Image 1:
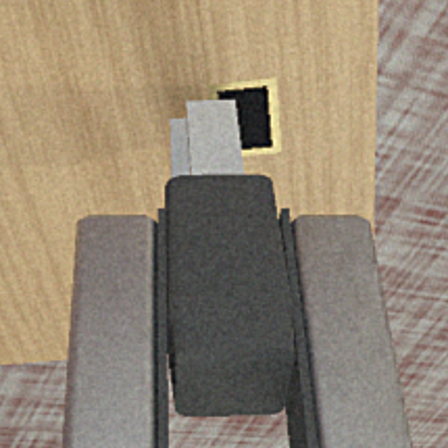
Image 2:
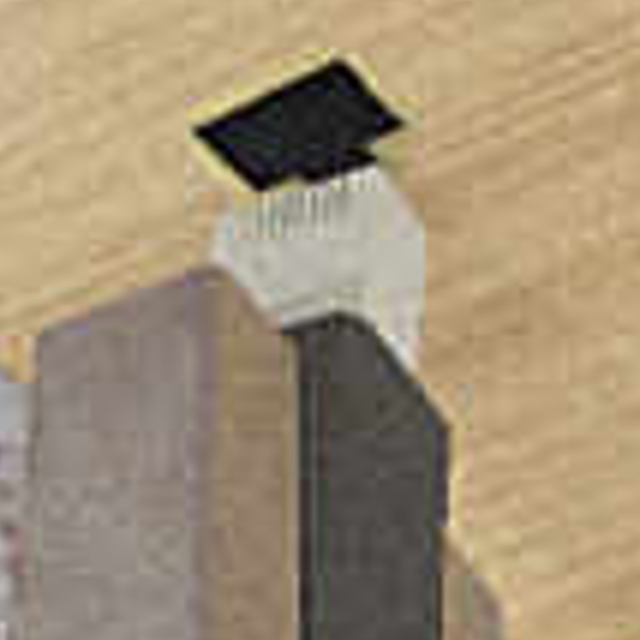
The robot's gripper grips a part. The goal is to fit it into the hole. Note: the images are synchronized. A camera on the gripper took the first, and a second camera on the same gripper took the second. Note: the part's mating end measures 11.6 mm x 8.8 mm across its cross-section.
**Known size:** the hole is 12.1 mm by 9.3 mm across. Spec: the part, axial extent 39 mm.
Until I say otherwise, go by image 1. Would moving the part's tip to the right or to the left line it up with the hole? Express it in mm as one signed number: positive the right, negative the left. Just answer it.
5.3
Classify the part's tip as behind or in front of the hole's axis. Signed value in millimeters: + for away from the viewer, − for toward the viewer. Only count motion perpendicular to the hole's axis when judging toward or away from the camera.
-1.6
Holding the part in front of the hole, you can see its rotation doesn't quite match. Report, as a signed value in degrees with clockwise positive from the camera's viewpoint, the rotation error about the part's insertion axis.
+8 degrees
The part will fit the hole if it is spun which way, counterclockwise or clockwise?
counterclockwise
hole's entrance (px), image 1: [245, 119]
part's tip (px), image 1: [208, 129]
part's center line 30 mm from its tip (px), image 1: [225, 310]
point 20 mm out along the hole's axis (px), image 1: [257, 225]
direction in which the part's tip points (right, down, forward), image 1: [-0.02, -0.67, 0.74]
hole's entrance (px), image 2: [297, 127]
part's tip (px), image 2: [322, 222]
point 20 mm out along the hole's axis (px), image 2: [260, 372]
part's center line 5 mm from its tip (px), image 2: [315, 280]
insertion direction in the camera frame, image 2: [0.11, -0.76, 0.64]
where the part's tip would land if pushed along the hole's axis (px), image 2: [326, 188]
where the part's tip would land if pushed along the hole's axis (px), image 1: [207, 114]
